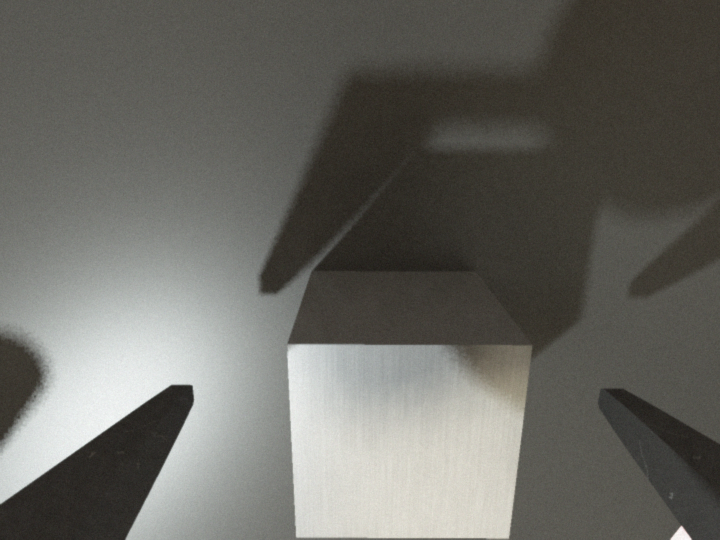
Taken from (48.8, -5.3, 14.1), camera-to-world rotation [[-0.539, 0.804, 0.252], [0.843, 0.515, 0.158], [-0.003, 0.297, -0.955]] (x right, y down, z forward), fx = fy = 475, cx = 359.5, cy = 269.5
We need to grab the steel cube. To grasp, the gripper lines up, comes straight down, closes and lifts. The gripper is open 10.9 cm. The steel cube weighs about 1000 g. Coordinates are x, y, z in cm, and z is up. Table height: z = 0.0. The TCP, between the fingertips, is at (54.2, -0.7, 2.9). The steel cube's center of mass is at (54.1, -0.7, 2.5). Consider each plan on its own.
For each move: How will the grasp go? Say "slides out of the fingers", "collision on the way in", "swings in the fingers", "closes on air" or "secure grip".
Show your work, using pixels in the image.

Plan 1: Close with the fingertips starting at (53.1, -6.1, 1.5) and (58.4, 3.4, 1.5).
Open fingertips: (249, 242) and (424, 523)
Their height above the table: 1.5 cm
Way in: clear.
The fingers overlap it by 3.6 cm from their tips.
They meet a corner or a slope.
That's too steep for friction to hold.
Answer: slides out of the fingers

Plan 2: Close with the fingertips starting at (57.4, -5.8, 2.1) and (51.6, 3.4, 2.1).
Open fingertips: (181, 378) and (565, 382)
Their height above the table: 2.1 cm
Way in: clear.
The fingers overlap it by 3.0 cm from their tips.
Width at the pads: 5.0 cm
Once gripped, the pads press on it head-on.
Weight: about 1000 g
Center of mass: (397, 387), 0.1 cm horizontally from the middle of where it's gripped
The pads can hold that.
Answer: secure grip

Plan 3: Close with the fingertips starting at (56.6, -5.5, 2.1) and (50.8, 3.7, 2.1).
Open fingertips: (202, 362) and (591, 366)
Their height above the table: 2.1 cm
Way in: clear.
The fingers overlap it by 3.0 cm from their tips.
Width at the pads: 5.0 cm
Once gripped, the pads press on it head-on.
Weight: about 1000 g
Center of mass: (397, 387), 0.5 cm horizontally from the middle of where it's gripped
The pads can hold that.
Answer: secure grip

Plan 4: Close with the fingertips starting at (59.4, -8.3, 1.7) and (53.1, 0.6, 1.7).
Open fingertips: (80, 380) and (451, 366)
Their height above the table: 1.7 cm
Way in: a finger hits the steel cube at (479, 432).
Answer: collision on the way in

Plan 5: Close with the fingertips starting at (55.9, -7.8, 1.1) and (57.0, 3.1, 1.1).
Open fingertips: (157, 288) and (438, 482)
Their height above the table: 1.1 cm
Way in: clear.
The fingers overlap it by 4.0 cm from their tips.
They meet a corner or a slope.
That's too steep for friction to hold.
Answer: slides out of the fingers
